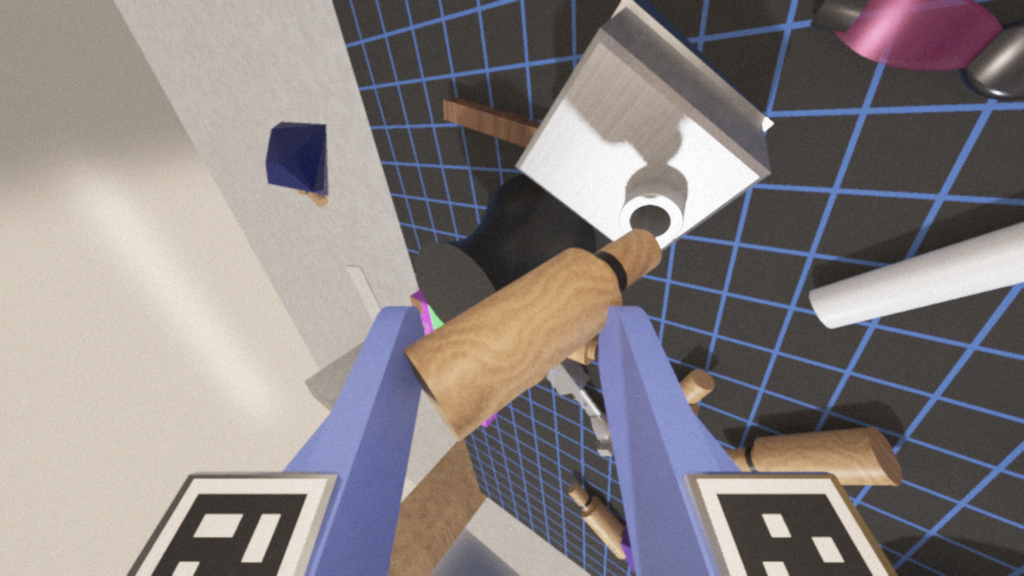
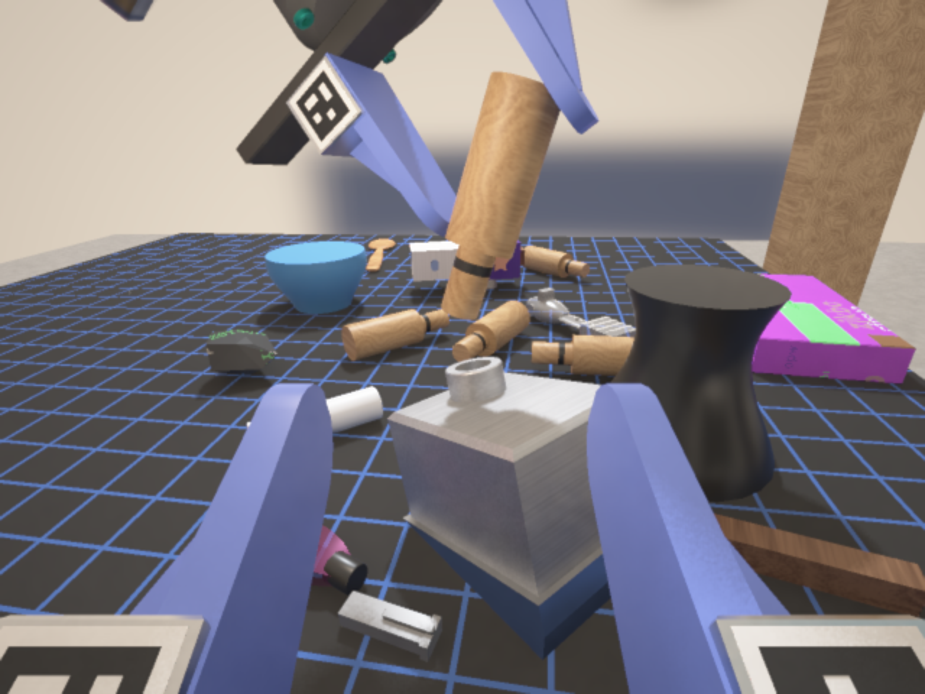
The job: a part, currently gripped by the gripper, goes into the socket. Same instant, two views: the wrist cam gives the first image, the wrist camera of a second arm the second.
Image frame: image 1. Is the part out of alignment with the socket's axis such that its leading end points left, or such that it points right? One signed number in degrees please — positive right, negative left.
29
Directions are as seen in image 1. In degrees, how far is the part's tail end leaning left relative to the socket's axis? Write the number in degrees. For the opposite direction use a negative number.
29
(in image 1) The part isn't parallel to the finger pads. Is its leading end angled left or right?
Right
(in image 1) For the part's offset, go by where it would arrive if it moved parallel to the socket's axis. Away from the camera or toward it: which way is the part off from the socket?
toward
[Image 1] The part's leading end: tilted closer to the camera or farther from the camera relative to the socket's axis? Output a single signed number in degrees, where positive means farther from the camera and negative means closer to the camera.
-2
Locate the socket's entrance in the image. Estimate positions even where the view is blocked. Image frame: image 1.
[649, 221]
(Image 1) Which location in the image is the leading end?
[643, 248]
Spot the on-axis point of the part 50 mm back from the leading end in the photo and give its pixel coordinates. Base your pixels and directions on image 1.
[478, 361]
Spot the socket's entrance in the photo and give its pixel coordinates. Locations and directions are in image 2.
[473, 365]
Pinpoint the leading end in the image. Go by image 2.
[458, 312]
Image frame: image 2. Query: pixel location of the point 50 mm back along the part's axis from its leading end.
[513, 132]
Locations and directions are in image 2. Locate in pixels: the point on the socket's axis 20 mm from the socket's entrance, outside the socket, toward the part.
[460, 300]
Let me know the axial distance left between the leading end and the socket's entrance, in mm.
16.9 mm
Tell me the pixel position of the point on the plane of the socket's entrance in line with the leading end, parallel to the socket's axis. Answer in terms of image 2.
[469, 368]
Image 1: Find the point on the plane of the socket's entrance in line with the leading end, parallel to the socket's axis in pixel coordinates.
[652, 212]
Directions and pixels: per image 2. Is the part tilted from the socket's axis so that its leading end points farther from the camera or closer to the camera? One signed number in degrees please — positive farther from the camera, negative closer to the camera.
10
